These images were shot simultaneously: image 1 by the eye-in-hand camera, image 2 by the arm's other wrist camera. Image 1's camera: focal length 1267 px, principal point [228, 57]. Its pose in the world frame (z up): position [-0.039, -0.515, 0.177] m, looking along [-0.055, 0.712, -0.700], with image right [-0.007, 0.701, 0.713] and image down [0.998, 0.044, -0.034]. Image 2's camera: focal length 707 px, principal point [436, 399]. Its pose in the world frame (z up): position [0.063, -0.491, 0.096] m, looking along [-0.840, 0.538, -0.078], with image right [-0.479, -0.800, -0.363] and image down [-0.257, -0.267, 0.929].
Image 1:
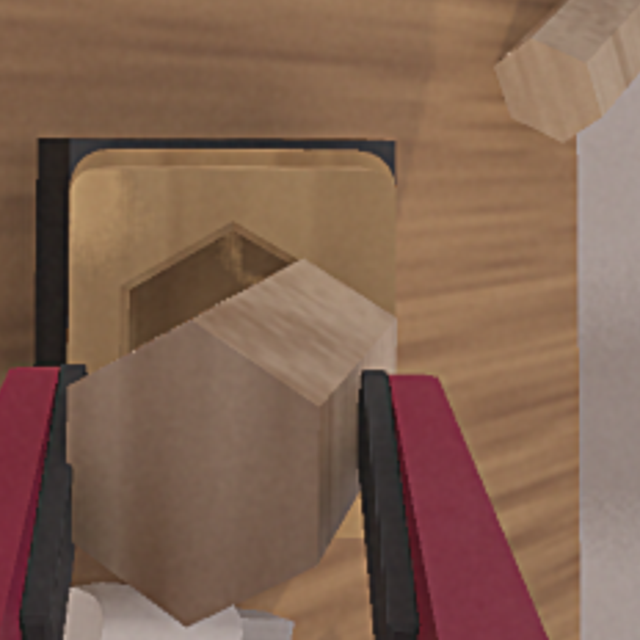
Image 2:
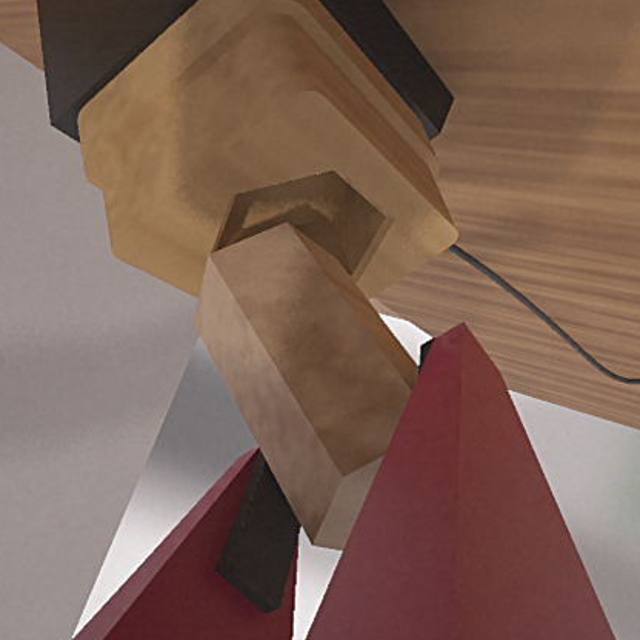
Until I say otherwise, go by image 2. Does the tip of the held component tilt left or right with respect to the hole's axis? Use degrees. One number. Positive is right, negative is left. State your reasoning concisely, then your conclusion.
Tip at [266, 290]
30 mm back along its center line: [354, 424]
If it were straight, that would be at [312, 459]
The difference has a component of 49.5 px right
At about 7.47 px/mm, that's 49.5 / 7.47 = 6.6 mm
Its rear end leans asin(6.6 / 30) = 13° that way, so its tip points left
Final answer: -13

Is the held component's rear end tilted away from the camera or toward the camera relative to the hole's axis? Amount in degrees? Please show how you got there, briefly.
If it were straight, the held component would be seen about 52° from end-on
It's seen about 44° from end-on
Its rear end leans 52 - 44 = 8° toward the camera, so its tip points away from the camera
Final answer: toward, 8 degrees

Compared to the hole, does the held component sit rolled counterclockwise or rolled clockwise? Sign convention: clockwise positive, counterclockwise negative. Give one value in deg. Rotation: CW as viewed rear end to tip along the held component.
1

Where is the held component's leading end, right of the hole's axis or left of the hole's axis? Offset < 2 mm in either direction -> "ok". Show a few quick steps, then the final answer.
Tip at [266, 290], hole at [301, 243]
Gap along the axis ≈ 4.5 mm
Pushed straight in, it lands at [261, 268]
Its miss has a component of 46.3 px left
Scale that way ≈ 6.43 px/mm
Offset = 46.3 / 6.43 = 7.2 mm
Final answer: left

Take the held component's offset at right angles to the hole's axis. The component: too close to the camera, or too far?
Too far

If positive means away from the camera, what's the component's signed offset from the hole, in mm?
+3.3 mm

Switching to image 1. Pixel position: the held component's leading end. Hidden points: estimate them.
[302, 367]

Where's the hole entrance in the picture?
[232, 352]

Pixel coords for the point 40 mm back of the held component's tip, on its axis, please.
[198, 464]

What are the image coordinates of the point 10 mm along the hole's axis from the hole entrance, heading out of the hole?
[232, 368]

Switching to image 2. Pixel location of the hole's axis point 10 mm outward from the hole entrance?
[317, 293]

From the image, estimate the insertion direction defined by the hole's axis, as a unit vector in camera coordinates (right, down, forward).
[-0.32, -0.84, 0.44]

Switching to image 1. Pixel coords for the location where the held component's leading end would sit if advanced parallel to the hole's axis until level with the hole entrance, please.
[300, 359]

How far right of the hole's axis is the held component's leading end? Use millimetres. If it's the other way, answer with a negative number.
7.9

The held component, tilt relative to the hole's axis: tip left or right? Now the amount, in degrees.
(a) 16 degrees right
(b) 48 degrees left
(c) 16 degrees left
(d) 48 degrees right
a

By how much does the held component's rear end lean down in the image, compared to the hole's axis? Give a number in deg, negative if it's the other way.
1
